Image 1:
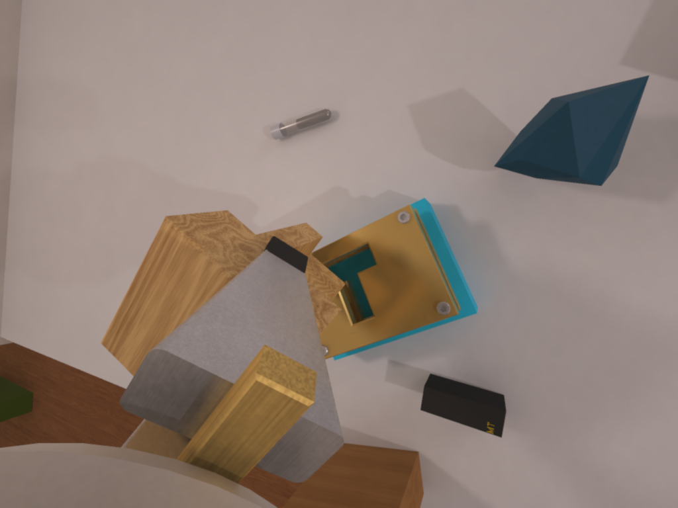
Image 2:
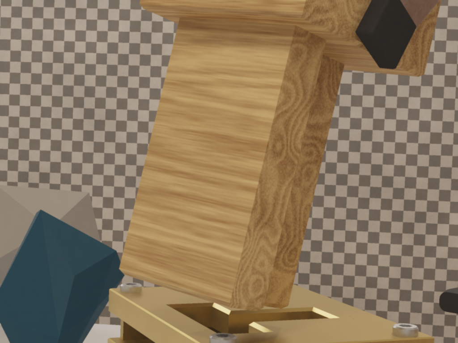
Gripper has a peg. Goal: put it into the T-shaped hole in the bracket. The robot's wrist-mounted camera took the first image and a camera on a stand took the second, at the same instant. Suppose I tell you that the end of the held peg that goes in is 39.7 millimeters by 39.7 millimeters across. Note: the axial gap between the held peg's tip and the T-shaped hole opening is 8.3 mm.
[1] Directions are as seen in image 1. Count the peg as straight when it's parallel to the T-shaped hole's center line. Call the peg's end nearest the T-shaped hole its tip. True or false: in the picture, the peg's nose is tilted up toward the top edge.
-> True
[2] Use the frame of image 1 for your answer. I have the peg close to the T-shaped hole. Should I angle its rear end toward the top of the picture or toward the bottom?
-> Top
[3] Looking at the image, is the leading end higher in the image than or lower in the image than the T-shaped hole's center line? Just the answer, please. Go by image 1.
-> Higher
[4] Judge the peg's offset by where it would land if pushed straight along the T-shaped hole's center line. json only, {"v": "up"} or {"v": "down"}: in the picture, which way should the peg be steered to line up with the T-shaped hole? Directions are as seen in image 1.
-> {"v": "down"}
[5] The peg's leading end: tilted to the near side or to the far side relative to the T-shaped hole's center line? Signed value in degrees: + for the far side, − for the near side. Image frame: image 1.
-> 4.2
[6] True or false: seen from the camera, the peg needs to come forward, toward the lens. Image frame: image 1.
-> True
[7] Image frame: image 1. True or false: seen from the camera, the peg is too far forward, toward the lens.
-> False
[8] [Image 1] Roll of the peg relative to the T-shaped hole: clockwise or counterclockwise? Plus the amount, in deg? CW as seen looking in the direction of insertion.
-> Counterclockwise, 25.3°
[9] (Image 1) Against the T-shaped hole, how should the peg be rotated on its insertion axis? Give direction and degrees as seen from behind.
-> Clockwise 25.3°
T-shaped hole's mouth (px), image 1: [350, 288]
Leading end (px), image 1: [313, 269]
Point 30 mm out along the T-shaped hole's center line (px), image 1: [327, 293]
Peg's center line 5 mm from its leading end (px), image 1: [310, 271]
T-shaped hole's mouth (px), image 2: [260, 315]
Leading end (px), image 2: [221, 297]
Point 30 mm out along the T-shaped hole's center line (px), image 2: [264, 210]
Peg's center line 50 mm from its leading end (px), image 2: [265, 114]
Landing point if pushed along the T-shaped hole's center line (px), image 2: [220, 328]
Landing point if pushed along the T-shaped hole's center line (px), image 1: [320, 269]
